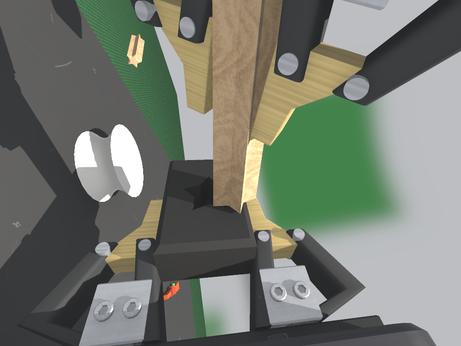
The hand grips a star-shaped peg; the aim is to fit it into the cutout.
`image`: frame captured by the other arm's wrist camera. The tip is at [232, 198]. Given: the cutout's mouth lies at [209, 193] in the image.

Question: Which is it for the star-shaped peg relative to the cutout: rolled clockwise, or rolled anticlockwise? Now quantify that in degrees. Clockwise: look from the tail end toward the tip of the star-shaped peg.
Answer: Clockwise, 26 deg

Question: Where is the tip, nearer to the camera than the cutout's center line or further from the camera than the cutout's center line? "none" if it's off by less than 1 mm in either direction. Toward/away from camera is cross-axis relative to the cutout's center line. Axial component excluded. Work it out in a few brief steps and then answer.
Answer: Tip at [232, 198], cutout at [209, 193]
Gap along the axis ≈ 0.2 mm
Pushed straight in, it lands at [232, 199]
Its miss has a component of 5.8 px nearer to the camera
Scale that way ≈ 1.59 px/mm
Offset = 5.8 / 1.59 = 3.6 mm
So: Nearer

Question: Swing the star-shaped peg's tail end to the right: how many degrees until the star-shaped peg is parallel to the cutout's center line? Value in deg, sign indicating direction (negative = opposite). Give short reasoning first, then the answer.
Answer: Tip at [232, 198]
50 mm back along its center line: [241, 75]
If it were straight, that would be at [241, 74]
The difference has a component of 0.2 px to the left
At about 3.4 px/mm, that's 0.2 / 3.4 = 0.1 mm
Its tail end leans asin(0.1 / 50) = 0° that way
So: 0

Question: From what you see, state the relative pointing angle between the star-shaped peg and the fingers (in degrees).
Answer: 11 deg

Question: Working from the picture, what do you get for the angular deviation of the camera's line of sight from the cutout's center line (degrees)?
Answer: 48 deg

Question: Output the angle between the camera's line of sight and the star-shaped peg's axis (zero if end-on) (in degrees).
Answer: 46 deg

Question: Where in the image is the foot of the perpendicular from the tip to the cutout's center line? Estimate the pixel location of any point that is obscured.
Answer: [209, 192]
